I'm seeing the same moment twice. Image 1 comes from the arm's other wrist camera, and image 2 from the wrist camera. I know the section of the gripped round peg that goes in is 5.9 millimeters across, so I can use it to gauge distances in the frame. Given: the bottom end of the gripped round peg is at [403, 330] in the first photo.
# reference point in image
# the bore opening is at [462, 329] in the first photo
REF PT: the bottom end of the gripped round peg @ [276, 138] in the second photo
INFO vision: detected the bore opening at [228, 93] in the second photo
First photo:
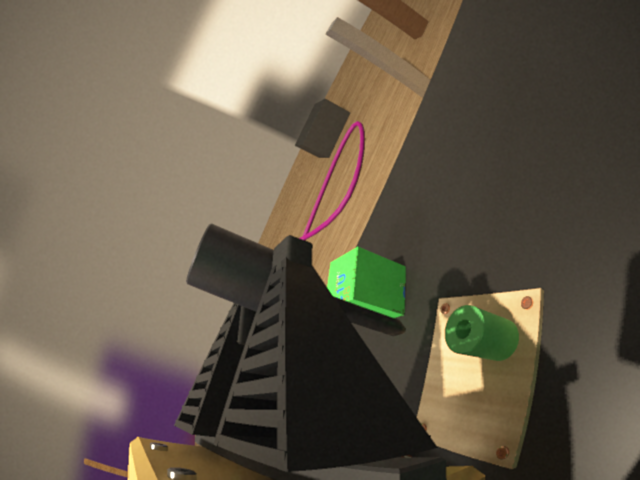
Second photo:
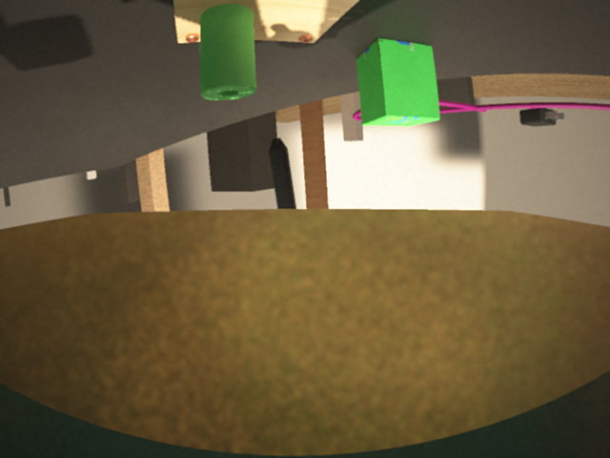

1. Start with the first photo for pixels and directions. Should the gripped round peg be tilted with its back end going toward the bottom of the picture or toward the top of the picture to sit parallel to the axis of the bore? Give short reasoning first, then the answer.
Tip at [403, 330]
50 mm back along its center line: [262, 279]
If it were straight, that would be at [262, 289]
The difference has a component of 8.7 px toward the top of the picture
At about 3.69 px/mm, that's 8.7 / 3.69 = 2.4 mm
Its back end leans asin(2.4 / 50) = 3° that way, so its tip points toward the bottom of the picture
=> Down
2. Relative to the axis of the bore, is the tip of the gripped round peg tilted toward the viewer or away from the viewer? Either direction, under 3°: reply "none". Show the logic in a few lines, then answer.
Tip at [403, 330]
50 mm back along its center line: [262, 279]
If it were straight, that would be at [262, 289]
The difference has a component of 5.2 px away from the viewer
At about 0.97 px/mm, that's 5.2 / 0.97 = 5.4 mm
Its back end leans asin(5.4 / 50) = 6° that way, so its tip points toward the viewer
=> Toward
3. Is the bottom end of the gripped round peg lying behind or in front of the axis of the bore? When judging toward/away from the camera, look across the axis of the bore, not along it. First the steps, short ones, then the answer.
The first photo: tip at [403, 330], bore at [462, 329]
The second photo: tip at [276, 138], bore at [228, 93]
Let g be the gap along the axis, d the offset away from the first photo's camera, and s the offset downward in the first photo
s ≈ 5.6 mm
In the first photo it looks 19.0 mm out along the axis: 0.6 g + 0.8 d - 0.03 s = 19.0
In the second photo it looks 14.4 mm out along the axis: 0.97 g + 0.07 d - 0.24 s = 14.4
Solving: g = 15.3 mm, d = 12.5 mm
=> Behind
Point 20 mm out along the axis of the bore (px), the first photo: [424, 317]
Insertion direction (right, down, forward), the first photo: [0.86, 0.35, 0.38]
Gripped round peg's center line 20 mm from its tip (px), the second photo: [286, 201]
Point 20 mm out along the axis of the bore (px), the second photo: [232, 157]
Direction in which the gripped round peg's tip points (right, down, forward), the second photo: [-0.14, -0.94, -0.31]
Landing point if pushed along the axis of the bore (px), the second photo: [273, 89]
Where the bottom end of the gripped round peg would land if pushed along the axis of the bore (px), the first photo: [432, 337]
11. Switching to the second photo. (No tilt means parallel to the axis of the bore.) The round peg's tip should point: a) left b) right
b
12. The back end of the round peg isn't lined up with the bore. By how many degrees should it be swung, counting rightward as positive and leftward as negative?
-5°
